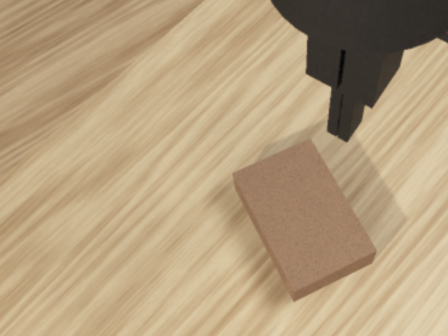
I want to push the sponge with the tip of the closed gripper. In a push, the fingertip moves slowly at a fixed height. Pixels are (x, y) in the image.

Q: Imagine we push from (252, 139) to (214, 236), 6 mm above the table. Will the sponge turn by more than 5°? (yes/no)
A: yes
